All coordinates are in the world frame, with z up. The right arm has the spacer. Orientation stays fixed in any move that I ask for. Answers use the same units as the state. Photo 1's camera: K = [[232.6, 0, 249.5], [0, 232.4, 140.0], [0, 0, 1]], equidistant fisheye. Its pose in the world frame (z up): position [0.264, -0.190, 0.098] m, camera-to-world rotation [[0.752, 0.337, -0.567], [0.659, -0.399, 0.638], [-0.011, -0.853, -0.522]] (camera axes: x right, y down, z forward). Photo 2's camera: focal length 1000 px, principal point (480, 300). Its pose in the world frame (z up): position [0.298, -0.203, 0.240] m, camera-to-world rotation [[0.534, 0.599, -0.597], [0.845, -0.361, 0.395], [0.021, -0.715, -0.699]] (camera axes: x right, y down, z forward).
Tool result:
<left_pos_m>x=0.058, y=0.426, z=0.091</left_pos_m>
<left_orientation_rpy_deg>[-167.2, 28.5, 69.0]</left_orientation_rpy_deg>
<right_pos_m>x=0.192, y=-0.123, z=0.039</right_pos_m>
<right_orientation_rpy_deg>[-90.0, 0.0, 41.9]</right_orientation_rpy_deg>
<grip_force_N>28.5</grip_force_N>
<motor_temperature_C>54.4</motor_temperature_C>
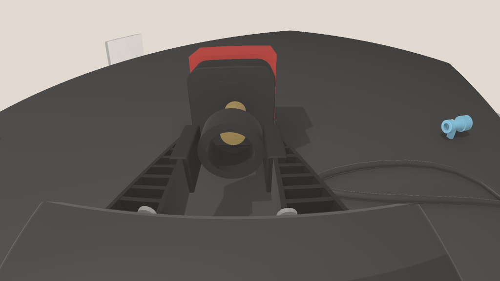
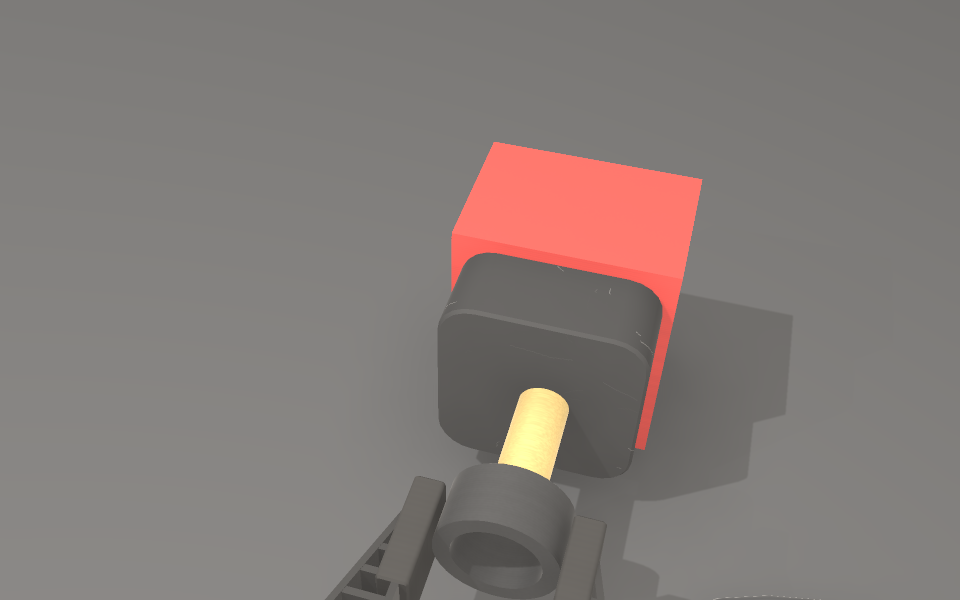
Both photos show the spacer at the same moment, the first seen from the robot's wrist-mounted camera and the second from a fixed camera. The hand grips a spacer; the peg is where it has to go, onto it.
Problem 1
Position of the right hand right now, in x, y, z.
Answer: x=0.192, y=-0.123, z=0.039
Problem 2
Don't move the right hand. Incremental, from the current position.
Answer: x=0.000, y=0.000, z=0.000
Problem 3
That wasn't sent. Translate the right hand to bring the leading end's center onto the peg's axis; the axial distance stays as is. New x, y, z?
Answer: x=0.192, y=-0.123, z=0.038
